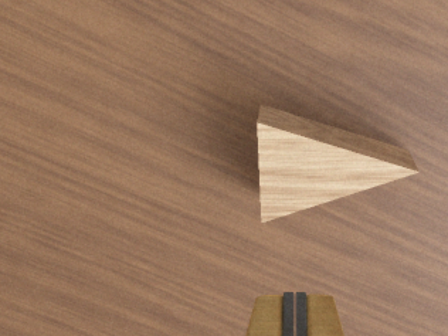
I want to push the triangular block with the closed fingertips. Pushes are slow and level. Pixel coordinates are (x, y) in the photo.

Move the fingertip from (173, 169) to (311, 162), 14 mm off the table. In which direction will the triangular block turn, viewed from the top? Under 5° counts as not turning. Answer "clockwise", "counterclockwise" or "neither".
neither
